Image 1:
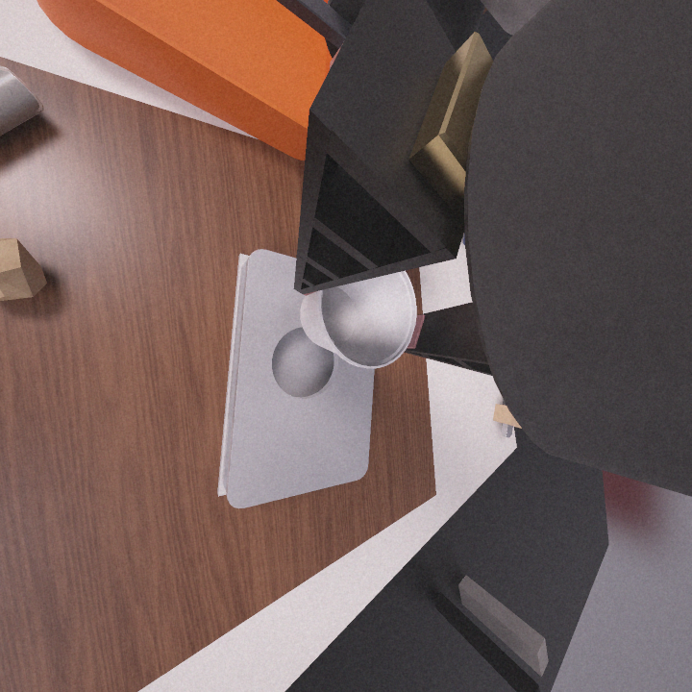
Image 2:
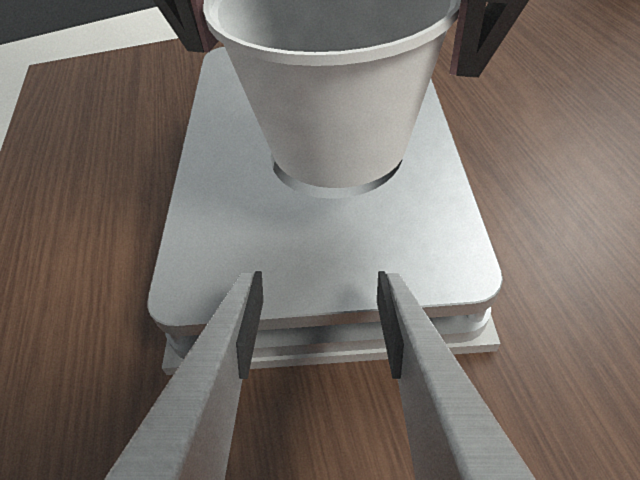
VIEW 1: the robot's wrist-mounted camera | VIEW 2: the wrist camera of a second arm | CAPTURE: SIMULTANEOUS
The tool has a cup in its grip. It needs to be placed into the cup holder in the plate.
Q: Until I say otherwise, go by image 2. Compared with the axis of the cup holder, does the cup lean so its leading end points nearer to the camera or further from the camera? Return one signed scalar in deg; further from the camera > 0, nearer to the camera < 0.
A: 0
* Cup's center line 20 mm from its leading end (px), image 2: (335, 74)
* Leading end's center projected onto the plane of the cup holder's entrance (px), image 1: (310, 320)
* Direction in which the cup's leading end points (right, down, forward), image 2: [0.07, 0.65, 0.76]
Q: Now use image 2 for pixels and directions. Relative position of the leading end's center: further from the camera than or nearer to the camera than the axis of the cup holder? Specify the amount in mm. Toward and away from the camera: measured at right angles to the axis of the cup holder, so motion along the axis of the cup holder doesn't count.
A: 27.9 mm nearer
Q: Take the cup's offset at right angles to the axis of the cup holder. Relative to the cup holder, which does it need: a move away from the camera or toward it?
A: away
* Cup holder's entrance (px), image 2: (336, 151)
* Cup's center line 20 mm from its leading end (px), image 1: (349, 312)
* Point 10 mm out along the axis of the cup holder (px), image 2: (334, 128)
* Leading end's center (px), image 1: (330, 316)
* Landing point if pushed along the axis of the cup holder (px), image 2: (342, 208)
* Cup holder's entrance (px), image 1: (307, 362)
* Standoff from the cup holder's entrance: 26.1 mm
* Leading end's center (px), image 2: (338, 141)
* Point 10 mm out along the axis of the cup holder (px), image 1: (314, 363)
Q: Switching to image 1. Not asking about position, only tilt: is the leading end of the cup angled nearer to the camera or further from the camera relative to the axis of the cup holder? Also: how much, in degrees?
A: 0°
